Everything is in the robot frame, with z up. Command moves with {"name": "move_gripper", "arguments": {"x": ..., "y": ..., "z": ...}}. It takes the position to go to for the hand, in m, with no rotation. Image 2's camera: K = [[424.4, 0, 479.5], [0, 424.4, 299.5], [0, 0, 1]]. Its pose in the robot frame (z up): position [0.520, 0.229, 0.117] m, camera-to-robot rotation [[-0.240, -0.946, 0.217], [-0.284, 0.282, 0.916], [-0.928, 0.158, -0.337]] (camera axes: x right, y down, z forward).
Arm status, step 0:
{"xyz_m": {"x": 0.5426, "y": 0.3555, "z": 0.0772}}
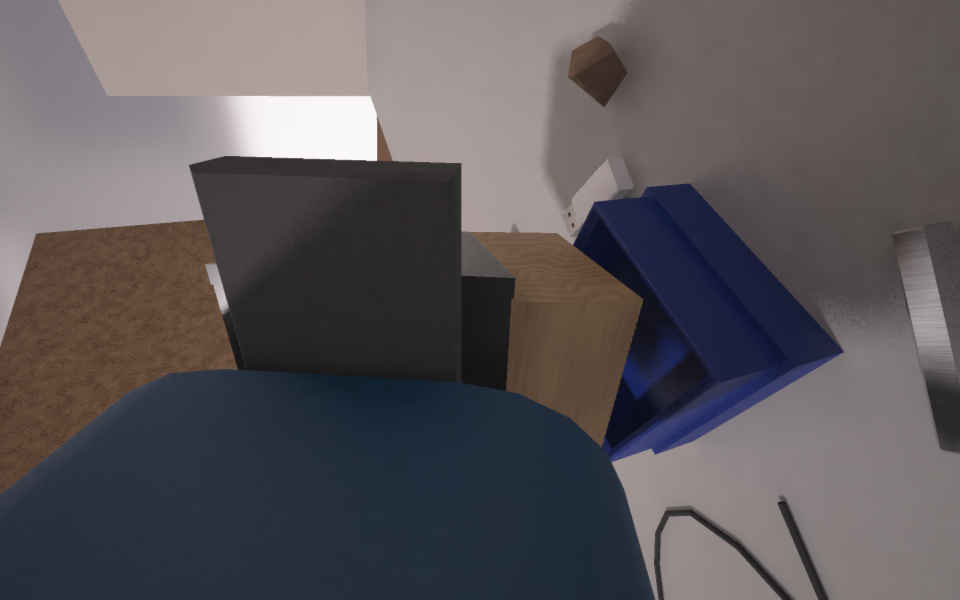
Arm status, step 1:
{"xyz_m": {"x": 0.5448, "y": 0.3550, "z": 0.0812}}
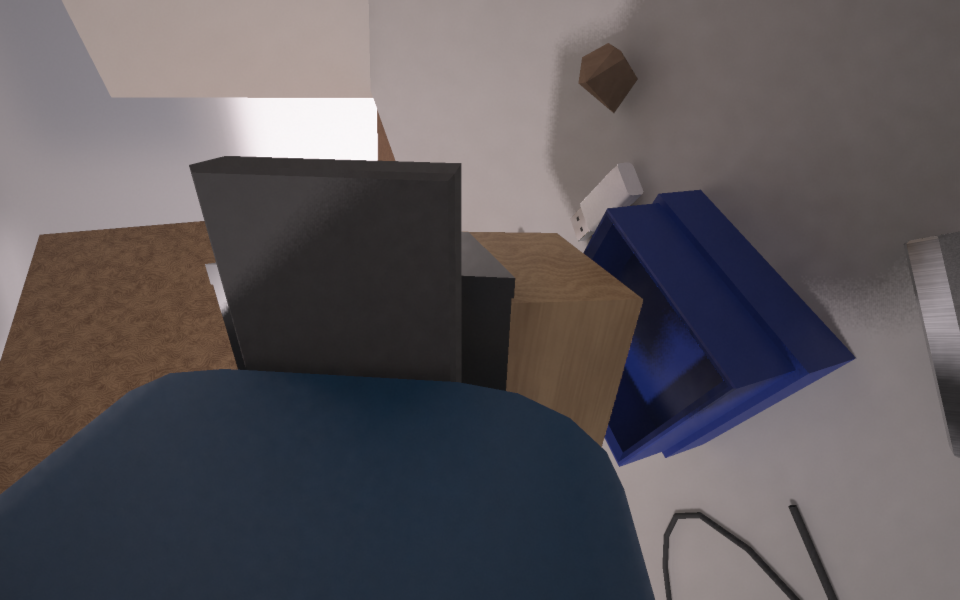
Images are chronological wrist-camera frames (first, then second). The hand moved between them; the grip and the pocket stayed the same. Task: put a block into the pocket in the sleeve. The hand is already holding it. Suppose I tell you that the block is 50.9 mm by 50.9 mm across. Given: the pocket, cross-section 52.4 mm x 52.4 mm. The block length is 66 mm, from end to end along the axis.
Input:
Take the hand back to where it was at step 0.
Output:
{"name": "move_gripper", "arguments": {"x": 0.5426, "y": 0.3555, "z": 0.0772}}
